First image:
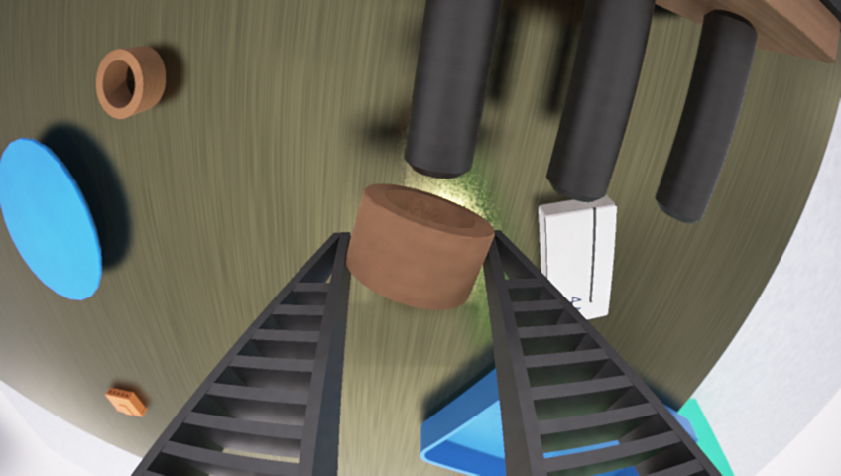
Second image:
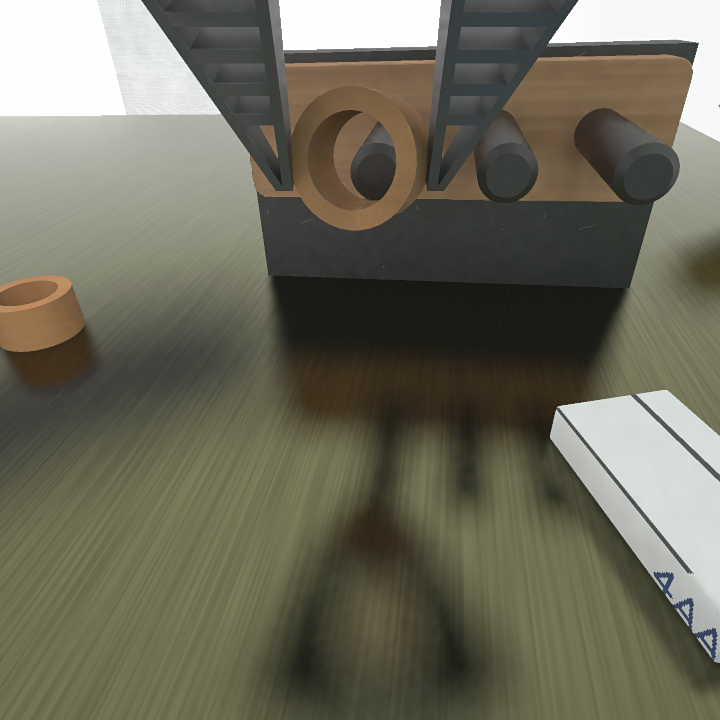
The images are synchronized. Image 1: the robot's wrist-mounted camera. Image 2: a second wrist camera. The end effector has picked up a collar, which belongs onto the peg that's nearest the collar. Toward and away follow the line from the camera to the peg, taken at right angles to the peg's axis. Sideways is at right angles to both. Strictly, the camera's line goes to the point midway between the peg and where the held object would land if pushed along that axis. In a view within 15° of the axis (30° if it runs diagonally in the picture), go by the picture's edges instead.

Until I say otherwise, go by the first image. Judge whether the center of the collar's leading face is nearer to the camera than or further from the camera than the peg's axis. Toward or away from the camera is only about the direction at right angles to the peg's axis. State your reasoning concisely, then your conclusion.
The first image: leading end at x=430, y=207, peg at x=436, y=169
The second image: leading end at x=372, y=157, peg at x=377, y=175
Let g be the gap along the axis, d the offset away from the first image's camera, and s the offset to the right in the first image
s ≈ 0.2 mm
In the first image it looks 7.9 mm out along the axis: 0.95 g - 0.31 d = 7.9
In the second image it looks -3.1 mm out along the axis: 0.28 g + 0.83 d - 0.48 s = -3.1
Solving: g = 6.4 mm, d = -5.8 mm
So: nearer

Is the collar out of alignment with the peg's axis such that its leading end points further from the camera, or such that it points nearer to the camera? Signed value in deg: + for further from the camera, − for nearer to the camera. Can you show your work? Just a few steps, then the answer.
Leading end at x=430, y=207
10 mm back along its center line: x=416, y=250
If it were straight, that would be at x=424, y=248
The difference has a component of 4.0 px nearer to the camera
At about 2.35 px/mm, that's 4.0 / 2.35 = 1.7 mm
Its tail end leans asin(1.7 / 10) = 10° that way, so its leading end points further from the camera
So: +10

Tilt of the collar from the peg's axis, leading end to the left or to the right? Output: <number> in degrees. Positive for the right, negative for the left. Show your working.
Leading end at x=430, y=207
10 mm back along its center line: x=416, y=250
If it were straight, that would be at x=424, y=248
The difference has a component of 7.3 px to the left
At about 4.62 px/mm, that's 7.3 / 4.62 = 1.6 mm
Its tail end leans asin(1.6 / 10) = 9° that way, so its leading end points to the right
So: +9
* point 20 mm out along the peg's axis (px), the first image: x=423, y=249
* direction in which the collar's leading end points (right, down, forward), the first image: [0.31, -0.89, -0.33]
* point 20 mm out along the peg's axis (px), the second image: x=366, y=199
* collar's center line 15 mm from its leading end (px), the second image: x=351, y=161
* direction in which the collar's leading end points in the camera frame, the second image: [0.32, -0.40, 0.86]
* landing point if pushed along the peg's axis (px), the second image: x=376, y=151
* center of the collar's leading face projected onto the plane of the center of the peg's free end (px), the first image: x=435, y=178

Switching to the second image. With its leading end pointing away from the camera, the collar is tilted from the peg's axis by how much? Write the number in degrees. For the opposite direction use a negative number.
+3

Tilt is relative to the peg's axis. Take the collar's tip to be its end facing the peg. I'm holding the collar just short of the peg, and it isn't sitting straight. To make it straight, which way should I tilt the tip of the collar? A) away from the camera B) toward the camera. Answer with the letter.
B
